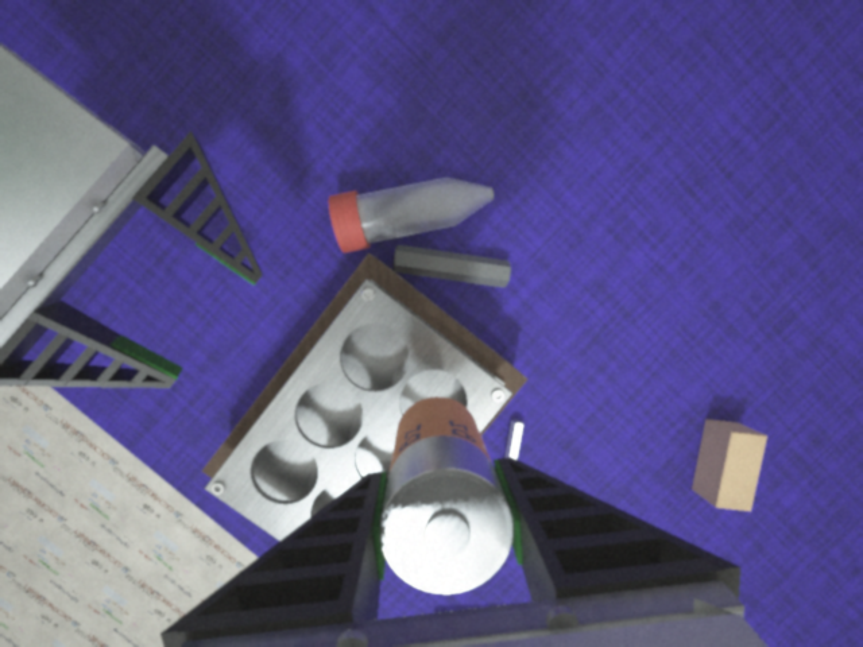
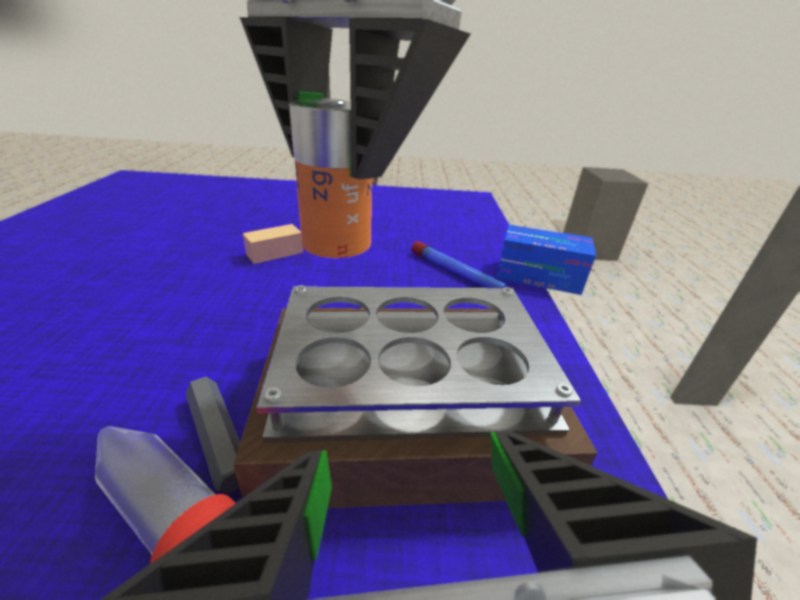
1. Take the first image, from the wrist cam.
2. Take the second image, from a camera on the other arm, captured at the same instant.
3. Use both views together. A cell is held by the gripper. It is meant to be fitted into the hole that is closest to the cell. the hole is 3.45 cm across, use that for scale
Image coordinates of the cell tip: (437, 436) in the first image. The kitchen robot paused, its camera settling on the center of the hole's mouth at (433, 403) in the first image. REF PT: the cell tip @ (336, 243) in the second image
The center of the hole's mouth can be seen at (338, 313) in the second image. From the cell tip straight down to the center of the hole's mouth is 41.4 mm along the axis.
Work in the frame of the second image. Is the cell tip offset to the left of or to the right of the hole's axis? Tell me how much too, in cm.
Right, 0.05 cm
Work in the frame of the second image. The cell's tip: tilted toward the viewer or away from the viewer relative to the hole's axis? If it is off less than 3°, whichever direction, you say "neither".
neither
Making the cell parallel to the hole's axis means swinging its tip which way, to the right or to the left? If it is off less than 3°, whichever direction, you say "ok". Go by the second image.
ok
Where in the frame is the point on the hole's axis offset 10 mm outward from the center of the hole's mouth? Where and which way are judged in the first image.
(434, 409)
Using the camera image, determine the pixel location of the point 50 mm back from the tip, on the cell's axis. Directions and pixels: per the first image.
(444, 507)
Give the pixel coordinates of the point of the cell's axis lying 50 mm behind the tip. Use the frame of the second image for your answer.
(332, 133)
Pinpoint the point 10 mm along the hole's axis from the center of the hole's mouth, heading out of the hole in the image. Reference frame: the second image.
(337, 298)
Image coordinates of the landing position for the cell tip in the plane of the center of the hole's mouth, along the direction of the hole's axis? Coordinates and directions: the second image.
(339, 313)
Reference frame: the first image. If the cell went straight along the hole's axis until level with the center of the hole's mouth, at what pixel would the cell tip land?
(433, 404)
